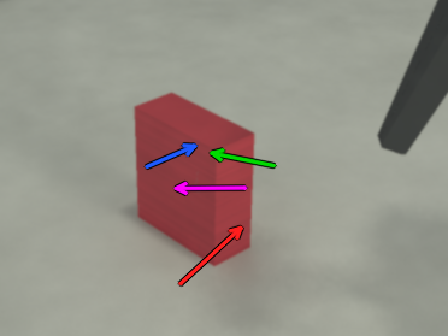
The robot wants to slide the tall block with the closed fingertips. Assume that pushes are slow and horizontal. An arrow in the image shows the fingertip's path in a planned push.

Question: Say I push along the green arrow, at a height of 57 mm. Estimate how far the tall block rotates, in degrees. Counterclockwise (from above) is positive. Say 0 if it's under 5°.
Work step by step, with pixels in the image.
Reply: The push goes from [274, 165] to [212, 153].
In the image, it goes mostly left.
The center of mass is at [192, 177]. Projected to the push's height, it's at [192, 138].
The push's line passes below the center of mass.
Pushing left, below the center of mass, turns it clockwise.
Answer: -10
